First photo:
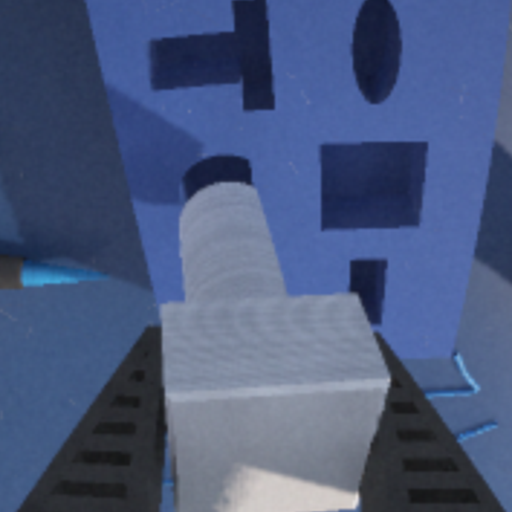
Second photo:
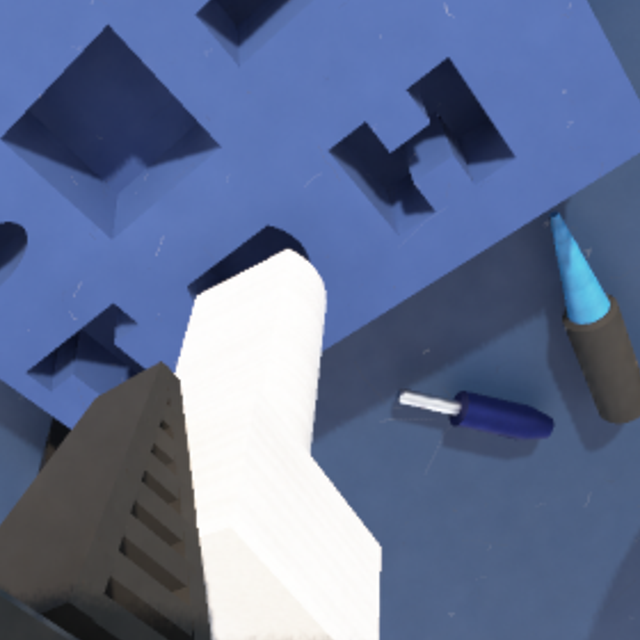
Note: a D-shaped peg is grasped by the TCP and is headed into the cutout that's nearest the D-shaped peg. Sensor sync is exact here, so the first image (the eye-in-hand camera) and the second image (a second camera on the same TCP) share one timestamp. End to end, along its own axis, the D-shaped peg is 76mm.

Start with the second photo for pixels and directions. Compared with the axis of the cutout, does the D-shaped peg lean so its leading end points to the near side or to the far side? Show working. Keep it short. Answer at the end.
If it were straight, the D-shaped peg would be seen about 37° from end-on
It's seen about 35° from end-on
Its rear end leans 37 - 35 = 2° to the near side, so its leading end points to the far side
Answer: Far side

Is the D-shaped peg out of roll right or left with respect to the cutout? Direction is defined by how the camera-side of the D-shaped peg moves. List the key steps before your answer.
Across its leading end, its midline runs from (208, 326) to (317, 273)
Matched to the cutout, that would run from (212, 331) to (313, 267)
So it's rolled about 6° right
Answer: Right

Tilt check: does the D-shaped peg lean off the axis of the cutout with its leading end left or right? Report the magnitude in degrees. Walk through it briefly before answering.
Leading end at (260, 301)
50 mm back along its center line: (223, 490)
If it were straight, that would be at (275, 502)
The difference has a component of 50.8 px left
At about 6.6 px/mm, that's 50.8 / 6.6 = 7.7 mm
Its rear end leans asin(7.7 / 50) = 9° that way, so its leading end points right
Answer: 9° right

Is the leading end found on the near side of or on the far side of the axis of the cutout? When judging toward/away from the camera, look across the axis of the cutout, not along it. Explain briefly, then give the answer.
The second photo: leading end at (260, 301), cutout at (249, 279)
The first photo: leading end at (227, 225), cutout at (226, 194)
Let g be the gap along the axis, d the offset away from the second photo's camera, and s the offset to the right in the second photo
s ≈ 1.9 mm
In the second photo it looks 4.3 mm out along the axis: 0.58 g + 0.81 d - 0.01 s = 4.3
In the first photo it looks 7.7 mm out along the axis: 0.57 g - 0.39 d + 0.73 s = 7.7
Solving: g = 9.9 mm, d = -1.7 mm
Answer: Near side
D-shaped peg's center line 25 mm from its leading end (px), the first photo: (239, 282)
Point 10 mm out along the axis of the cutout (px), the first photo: (225, 217)
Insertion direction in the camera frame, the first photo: [0.04, -0.76, 0.65]
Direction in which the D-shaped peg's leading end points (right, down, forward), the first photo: [-0.08, -0.68, 0.73]
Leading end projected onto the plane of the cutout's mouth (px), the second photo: (258, 270)
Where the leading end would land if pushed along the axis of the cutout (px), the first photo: (228, 202)
